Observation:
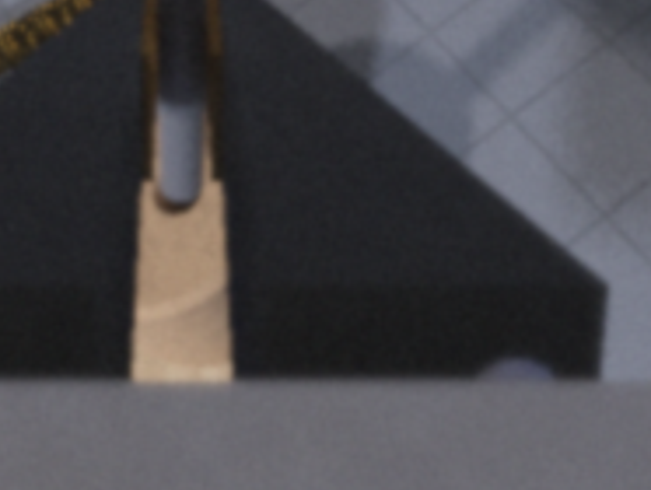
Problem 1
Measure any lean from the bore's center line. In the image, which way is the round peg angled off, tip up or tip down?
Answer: Tip down
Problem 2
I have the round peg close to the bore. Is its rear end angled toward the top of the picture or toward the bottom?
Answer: Top
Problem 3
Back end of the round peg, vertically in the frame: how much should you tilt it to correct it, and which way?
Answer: 13°, down
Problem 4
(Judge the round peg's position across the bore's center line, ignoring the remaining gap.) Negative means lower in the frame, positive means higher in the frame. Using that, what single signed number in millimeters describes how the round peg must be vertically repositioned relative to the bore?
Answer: +3 mm
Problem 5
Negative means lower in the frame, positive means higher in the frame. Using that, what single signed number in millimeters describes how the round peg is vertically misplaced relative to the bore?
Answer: -3 mm
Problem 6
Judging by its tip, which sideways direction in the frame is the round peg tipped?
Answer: Left
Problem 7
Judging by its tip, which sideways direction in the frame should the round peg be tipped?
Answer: Right
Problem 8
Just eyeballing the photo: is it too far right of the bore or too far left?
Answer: It's too far right.
